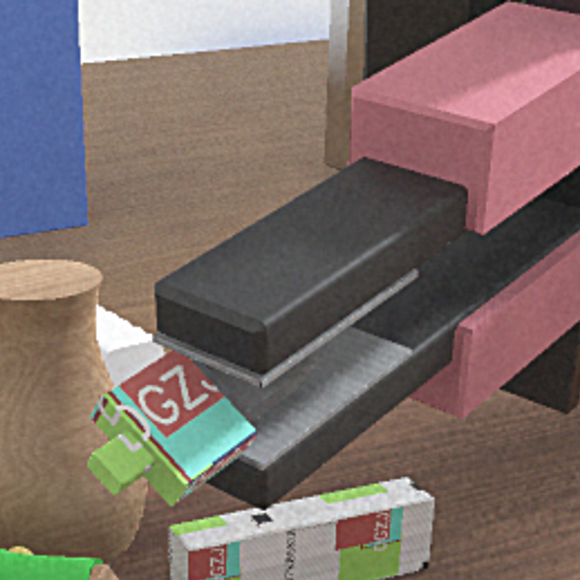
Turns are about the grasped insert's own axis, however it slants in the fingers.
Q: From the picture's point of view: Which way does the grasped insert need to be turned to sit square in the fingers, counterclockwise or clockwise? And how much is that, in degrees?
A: 31.5° counterclockwise

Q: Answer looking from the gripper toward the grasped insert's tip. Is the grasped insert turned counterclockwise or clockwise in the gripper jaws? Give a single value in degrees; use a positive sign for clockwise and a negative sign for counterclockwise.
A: -31.5

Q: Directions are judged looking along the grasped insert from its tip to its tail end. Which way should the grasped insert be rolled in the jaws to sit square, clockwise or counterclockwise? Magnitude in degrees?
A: 31.5° counterclockwise
